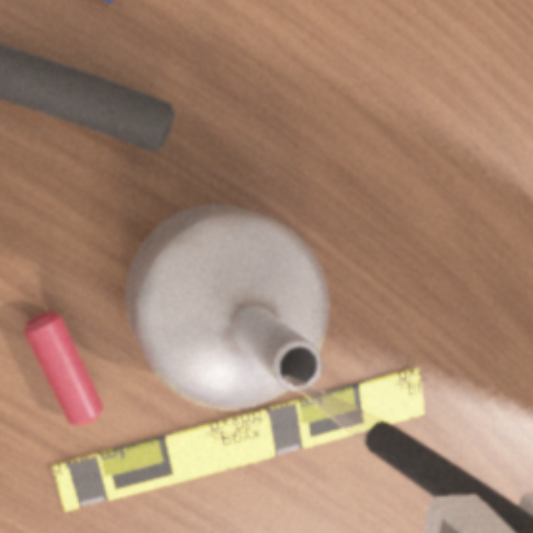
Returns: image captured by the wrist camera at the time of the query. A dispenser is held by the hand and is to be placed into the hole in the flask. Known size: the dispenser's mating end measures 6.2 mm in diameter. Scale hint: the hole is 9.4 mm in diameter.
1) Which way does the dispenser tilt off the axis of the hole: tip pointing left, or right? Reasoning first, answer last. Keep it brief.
Tip at [285, 377]
50 mm back along its center line: [413, 459]
If it were straight, that would be at [372, 463]
The difference has a component of 41.7 px right
At about 4.99 px/mm, that's 41.7 / 4.99 = 8.4 mm
Its back end leans asin(8.4 / 50) = 10° that way, so its tip points left
Final answer: Left
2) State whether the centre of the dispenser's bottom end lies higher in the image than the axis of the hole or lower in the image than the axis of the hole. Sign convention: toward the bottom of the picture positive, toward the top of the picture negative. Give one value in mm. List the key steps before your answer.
Tip at [285, 377], hole at [298, 366]
Gap along the axis ≈ 1.3 mm
Pushed straight in, it lands at [284, 375]
Its miss has a component of 10.1 px toward the bottom of the picture
Scale that way ≈ 4.25 px/mm
Offset = 10.1 / 4.25 = 2.4 mm
Final answer: 2.4
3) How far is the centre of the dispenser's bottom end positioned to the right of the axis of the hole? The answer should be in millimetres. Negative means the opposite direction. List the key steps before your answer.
Tip at [285, 377], hole at [298, 366]
Gap along the axis ≈ 1.3 mm
Pushed straight in, it lands at [284, 375]
Its miss has a component of 13.2 px left
Scale that way ≈ 4.04 px/mm
Offset = 13.2 / 4.04 = 3.3 mm
Final answer: -3.3
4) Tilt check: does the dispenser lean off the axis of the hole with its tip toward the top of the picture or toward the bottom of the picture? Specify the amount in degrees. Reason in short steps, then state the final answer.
Tip at [285, 377]
50 mm back along its center line: [413, 459]
If it were straight, that would be at [372, 463]
The difference has a component of 4.1 px toward the top of the picture
At about 5.56 px/mm, that's 4.1 / 5.56 = 0.7 mm
Its back end leans asin(0.7 / 50) = 1° that way, so its tip points toward the bottom of the picture
Final answer: 1° down
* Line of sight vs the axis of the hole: 25°
